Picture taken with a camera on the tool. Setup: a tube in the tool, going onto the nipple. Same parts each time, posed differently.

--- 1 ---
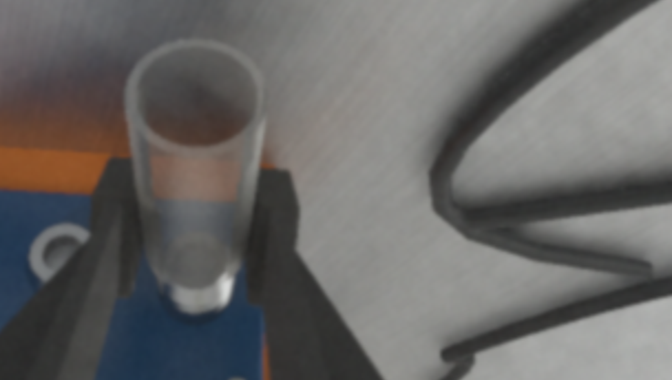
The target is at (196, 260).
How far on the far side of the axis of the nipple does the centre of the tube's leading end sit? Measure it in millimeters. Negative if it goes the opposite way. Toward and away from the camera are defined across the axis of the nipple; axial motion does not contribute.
0
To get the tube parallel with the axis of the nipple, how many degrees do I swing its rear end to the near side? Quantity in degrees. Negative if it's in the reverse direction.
0
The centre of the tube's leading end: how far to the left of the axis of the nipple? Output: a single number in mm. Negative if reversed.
0
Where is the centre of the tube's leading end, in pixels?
(196, 243)
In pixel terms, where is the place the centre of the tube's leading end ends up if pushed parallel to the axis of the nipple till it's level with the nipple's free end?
(196, 260)
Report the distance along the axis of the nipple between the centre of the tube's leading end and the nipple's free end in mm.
8 mm

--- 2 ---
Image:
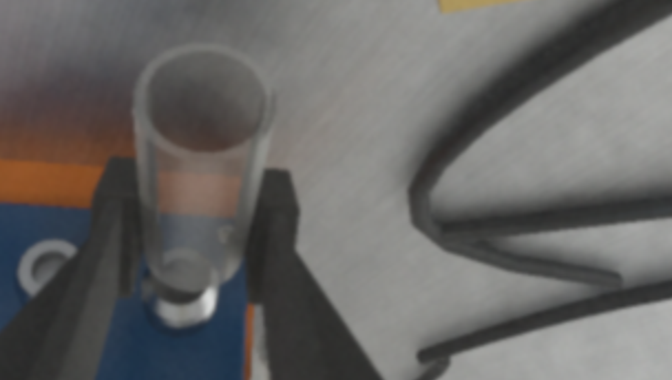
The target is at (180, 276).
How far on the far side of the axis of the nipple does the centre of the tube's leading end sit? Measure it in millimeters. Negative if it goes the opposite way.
+1
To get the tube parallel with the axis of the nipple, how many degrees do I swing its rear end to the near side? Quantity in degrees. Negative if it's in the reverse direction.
0
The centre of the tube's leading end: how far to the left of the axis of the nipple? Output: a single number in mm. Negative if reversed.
-2
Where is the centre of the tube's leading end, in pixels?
(194, 243)
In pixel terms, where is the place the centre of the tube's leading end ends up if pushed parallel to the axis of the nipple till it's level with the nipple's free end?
(192, 271)
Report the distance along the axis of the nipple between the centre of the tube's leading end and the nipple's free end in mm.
15 mm

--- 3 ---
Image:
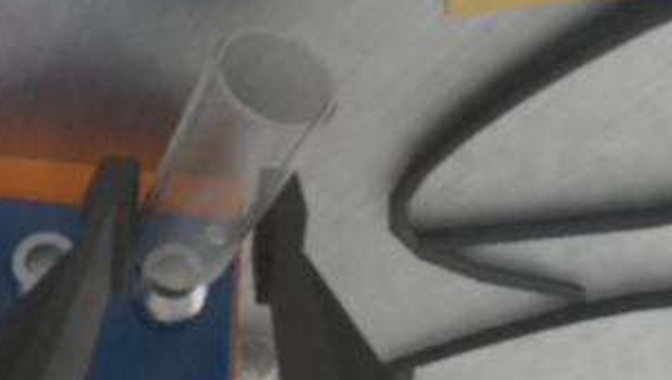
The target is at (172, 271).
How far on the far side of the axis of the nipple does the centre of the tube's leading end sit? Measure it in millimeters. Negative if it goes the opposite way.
-2
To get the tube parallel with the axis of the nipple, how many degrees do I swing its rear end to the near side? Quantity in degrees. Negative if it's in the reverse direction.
+6
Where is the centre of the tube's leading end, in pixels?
(180, 243)
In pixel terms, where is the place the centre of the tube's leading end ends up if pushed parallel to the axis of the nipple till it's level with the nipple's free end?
(172, 279)
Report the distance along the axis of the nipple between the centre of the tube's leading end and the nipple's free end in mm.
18 mm

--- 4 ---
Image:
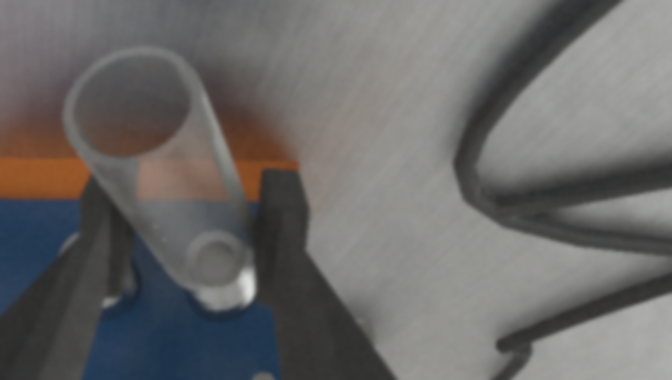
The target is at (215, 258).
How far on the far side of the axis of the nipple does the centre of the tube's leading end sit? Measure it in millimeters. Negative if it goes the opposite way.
-2
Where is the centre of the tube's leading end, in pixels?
(211, 244)
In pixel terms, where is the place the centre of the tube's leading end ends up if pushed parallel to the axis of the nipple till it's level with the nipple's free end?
(215, 266)
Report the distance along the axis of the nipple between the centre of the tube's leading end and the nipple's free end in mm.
11 mm

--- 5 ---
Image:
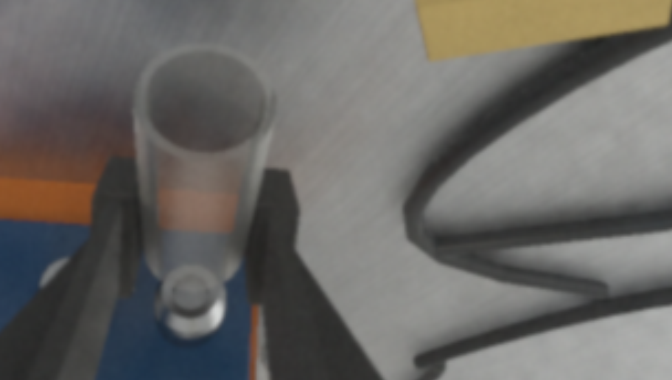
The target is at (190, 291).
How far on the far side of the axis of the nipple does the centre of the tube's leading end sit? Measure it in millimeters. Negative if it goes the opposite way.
0
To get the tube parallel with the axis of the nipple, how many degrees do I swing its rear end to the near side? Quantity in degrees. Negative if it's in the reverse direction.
0
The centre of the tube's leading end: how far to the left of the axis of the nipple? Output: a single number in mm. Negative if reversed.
0
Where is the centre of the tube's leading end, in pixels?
(194, 243)
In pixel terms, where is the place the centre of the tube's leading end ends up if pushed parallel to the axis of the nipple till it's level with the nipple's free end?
(190, 291)
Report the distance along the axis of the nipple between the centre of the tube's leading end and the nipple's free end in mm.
28 mm

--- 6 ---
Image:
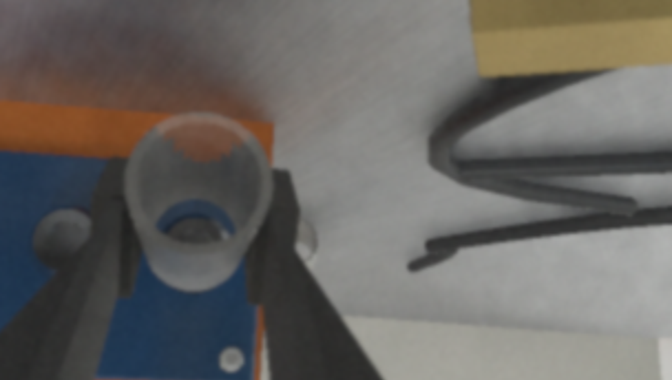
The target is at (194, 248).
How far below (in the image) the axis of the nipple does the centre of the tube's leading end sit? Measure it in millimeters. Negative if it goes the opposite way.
0
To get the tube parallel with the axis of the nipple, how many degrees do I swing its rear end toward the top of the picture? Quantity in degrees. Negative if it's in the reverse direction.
0
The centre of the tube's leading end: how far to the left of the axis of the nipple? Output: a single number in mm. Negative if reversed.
0
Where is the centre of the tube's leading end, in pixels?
(194, 240)
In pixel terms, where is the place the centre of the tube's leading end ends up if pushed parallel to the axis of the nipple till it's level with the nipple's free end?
(194, 248)
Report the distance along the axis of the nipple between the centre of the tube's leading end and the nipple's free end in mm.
Hard to tell when looking along the axis: roughly 0 to 15 mm. A look from the side would help.

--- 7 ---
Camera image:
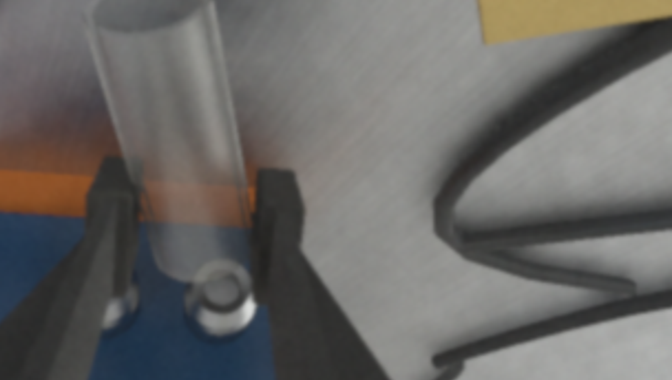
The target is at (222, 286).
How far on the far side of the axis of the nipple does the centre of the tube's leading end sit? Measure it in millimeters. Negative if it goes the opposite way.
-1
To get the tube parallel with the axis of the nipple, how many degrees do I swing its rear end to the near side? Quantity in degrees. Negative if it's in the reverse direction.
+21
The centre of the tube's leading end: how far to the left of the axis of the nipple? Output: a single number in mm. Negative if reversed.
+5
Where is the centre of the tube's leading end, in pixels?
(205, 244)
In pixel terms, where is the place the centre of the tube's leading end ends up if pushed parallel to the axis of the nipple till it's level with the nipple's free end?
(200, 288)
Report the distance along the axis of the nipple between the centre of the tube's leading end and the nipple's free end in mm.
25 mm

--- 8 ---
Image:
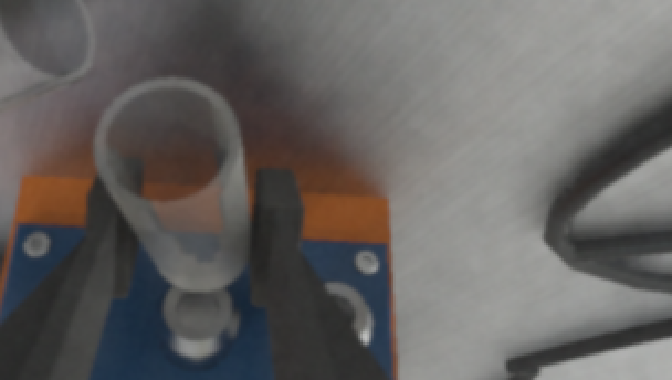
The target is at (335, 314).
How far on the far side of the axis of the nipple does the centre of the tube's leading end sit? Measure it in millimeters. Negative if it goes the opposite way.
+6
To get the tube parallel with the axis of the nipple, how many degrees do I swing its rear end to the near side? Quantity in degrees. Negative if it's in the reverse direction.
-8
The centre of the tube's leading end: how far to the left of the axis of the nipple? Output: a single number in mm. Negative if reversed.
+28
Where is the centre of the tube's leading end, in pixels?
(202, 242)
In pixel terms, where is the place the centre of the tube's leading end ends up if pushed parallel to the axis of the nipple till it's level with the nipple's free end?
(202, 245)
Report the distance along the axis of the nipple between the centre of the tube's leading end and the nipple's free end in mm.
2 mm
